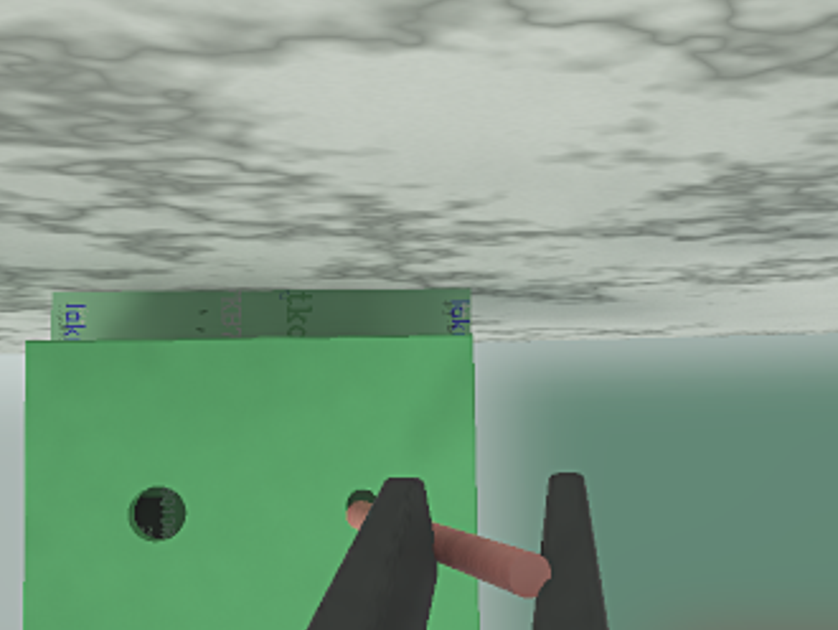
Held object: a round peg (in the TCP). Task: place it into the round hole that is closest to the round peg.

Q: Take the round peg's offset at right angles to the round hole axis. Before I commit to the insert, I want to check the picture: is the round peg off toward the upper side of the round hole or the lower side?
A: It's off toward the lower side in the picture.
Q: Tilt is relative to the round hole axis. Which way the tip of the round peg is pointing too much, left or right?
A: It points too much to the left.
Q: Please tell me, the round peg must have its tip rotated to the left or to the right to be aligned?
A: To the right.
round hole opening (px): [362, 505]
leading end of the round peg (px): [360, 514]
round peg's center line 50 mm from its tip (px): [467, 553]
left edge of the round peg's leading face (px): [346, 515]
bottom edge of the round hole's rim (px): [362, 521]
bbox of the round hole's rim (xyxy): [346, 489, 378, 520]
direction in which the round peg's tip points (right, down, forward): [-0.42, 0.07, 0.90]
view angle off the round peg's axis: 13°
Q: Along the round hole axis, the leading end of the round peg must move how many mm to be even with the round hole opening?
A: Can't tell exactly when looking along the axis: about 4 to 23 mm. A look from the side would help.
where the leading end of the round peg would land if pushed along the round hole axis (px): [362, 509]
